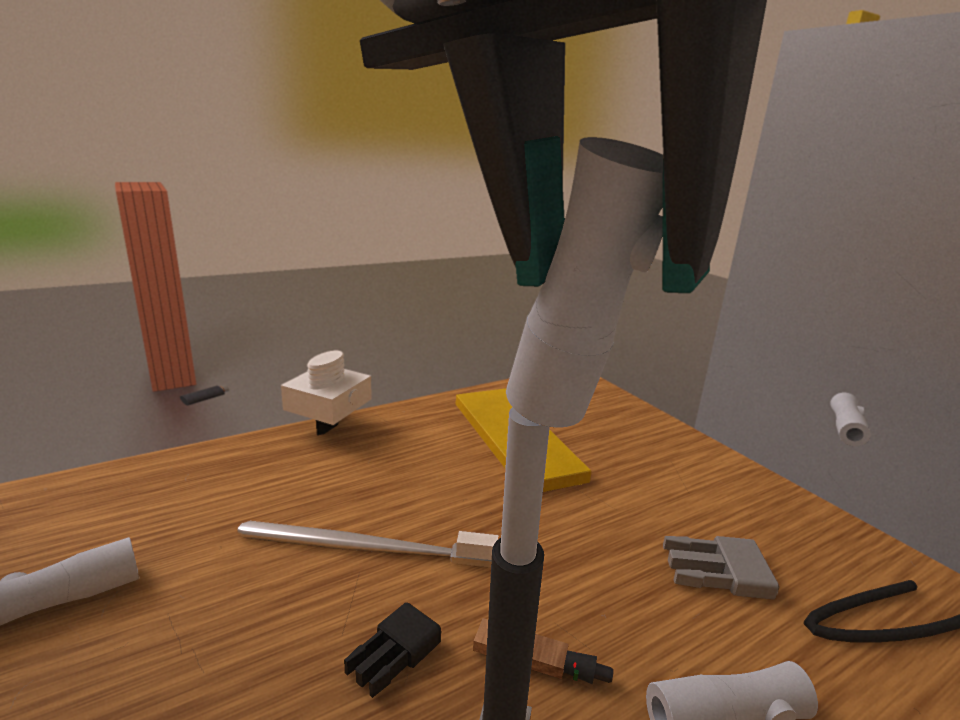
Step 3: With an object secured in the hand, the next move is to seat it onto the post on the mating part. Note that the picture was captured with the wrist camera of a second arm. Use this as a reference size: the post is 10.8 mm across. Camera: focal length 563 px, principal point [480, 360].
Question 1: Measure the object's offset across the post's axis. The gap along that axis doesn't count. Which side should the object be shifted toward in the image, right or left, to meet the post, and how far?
Left, 3.7 mm
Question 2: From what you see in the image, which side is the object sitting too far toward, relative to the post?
The right
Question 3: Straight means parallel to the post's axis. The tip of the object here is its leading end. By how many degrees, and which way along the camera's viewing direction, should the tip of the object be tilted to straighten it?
6° toward the camera
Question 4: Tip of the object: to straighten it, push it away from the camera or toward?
Toward
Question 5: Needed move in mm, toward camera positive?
-2.1 mm
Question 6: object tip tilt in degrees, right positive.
-11
